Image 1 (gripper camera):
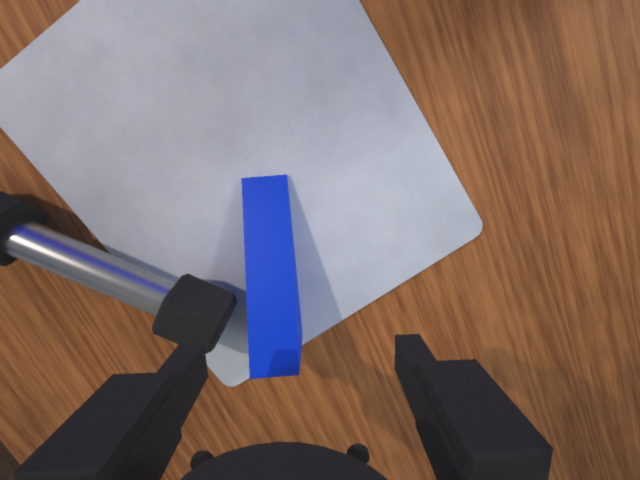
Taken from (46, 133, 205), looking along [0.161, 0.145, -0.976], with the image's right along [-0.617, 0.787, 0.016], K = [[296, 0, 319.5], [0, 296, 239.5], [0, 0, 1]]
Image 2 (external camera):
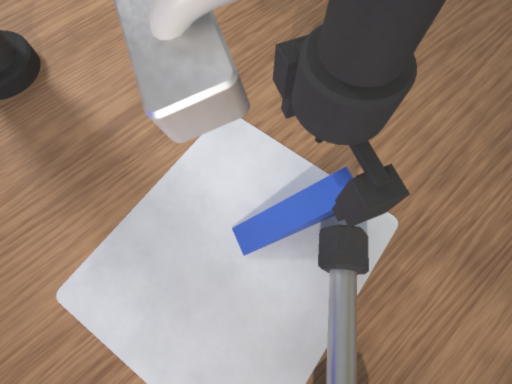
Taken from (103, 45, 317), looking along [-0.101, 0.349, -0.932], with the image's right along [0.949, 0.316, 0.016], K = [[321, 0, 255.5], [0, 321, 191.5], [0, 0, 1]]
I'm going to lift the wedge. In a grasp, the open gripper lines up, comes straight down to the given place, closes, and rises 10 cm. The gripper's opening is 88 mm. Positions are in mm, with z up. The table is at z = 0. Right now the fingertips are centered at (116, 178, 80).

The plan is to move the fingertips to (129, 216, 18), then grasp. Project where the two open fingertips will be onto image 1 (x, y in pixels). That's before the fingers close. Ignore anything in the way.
(274, 347) and (399, 342)

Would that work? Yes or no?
No

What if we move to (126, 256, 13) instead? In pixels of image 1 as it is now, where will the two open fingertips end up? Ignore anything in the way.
(321, 370) and (440, 365)

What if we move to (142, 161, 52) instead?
(172, 344) and (328, 338)

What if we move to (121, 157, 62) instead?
(180, 322) and (347, 315)

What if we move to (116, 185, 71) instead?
(226, 354) and (399, 347)

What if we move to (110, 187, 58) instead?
(240, 335) and (401, 329)
